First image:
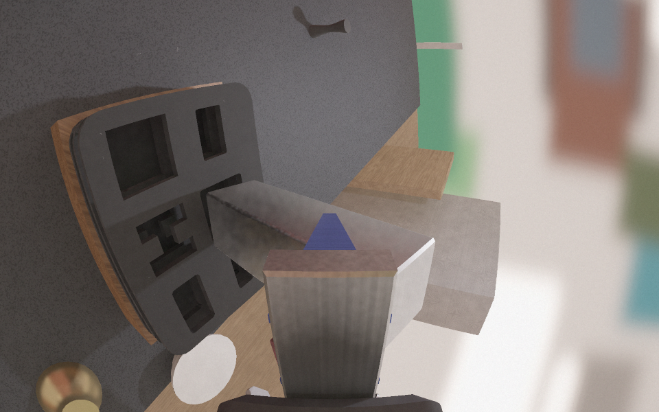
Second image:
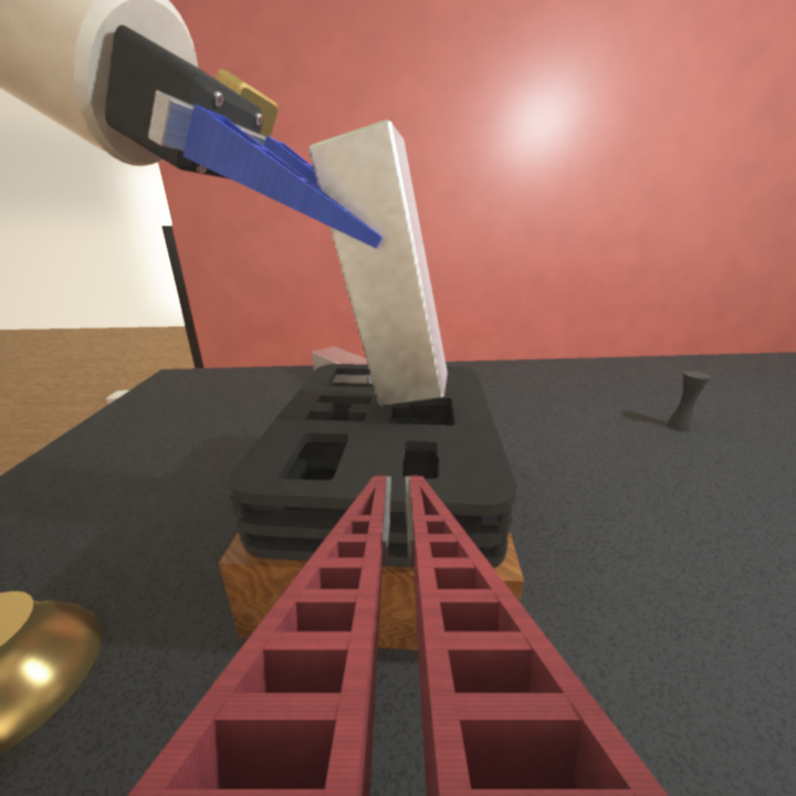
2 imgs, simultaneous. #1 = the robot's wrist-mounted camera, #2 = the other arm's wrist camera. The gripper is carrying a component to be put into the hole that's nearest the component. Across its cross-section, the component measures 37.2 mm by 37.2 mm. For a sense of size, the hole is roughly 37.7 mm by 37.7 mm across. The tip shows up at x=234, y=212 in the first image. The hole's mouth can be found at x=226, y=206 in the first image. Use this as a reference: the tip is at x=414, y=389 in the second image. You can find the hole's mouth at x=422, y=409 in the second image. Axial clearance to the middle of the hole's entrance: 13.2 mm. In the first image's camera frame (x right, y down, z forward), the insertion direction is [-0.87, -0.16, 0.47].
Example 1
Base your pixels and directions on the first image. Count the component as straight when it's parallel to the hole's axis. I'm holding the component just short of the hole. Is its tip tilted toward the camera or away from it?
Away from the camera.
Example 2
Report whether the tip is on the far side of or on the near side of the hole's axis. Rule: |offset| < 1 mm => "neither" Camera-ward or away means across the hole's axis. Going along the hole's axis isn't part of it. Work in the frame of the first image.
near side
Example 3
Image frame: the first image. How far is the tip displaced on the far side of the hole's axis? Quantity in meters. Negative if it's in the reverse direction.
-0.0037
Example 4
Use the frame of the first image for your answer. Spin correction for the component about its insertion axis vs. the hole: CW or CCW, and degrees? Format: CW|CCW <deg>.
CCW 6
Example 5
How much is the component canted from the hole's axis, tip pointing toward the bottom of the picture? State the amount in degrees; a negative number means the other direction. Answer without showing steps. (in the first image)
-7
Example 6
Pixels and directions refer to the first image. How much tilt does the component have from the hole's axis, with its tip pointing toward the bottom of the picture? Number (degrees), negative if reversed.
-7
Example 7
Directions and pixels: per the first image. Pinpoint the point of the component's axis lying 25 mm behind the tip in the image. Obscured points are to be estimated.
x=254, y=223
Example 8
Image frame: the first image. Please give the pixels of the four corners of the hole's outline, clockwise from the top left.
x=199, y=191, x=240, y=172, x=249, y=219, x=213, y=242
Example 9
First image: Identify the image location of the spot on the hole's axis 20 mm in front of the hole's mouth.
x=246, y=211
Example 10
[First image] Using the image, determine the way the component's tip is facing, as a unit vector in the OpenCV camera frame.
[-0.73, -0.25, 0.63]
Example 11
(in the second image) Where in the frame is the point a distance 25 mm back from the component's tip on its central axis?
x=405, y=349
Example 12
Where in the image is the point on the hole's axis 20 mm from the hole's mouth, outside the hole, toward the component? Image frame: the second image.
x=423, y=378
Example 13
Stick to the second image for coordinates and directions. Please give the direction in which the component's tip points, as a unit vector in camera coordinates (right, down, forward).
[0.22, 0.90, 0.39]
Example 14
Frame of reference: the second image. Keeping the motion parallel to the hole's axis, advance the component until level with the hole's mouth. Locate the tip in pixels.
x=414, y=409
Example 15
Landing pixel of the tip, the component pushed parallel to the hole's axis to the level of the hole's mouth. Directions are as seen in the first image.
x=221, y=209
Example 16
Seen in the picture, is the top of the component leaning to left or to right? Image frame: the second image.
left
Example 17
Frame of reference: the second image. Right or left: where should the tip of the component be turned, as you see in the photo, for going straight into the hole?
left
